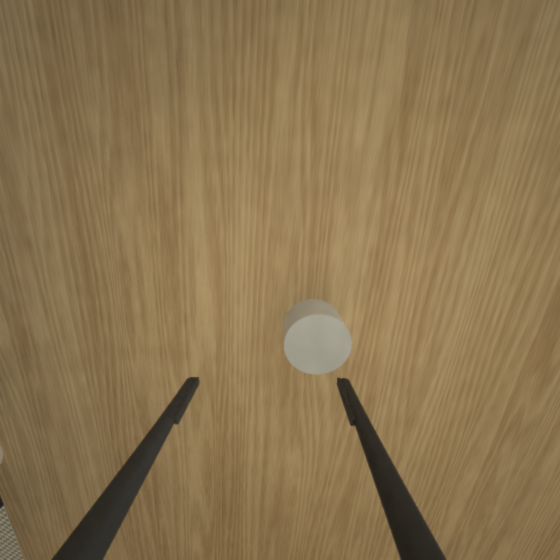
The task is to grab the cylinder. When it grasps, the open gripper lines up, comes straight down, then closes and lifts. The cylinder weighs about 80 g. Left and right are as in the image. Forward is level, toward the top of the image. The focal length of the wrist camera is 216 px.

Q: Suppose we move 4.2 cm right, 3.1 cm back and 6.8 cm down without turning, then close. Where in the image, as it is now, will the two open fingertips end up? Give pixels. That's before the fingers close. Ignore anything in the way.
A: [270, 358] and [360, 358]

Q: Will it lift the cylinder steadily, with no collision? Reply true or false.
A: false

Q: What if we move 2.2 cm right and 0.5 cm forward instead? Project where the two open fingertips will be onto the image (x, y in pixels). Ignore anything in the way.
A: [232, 373] and [371, 374]

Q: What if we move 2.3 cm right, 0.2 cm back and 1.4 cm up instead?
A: [228, 400] and [381, 401]

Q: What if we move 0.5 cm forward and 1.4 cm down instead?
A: [206, 359] and [332, 360]

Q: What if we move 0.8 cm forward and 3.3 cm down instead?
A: [214, 341] and [327, 342]
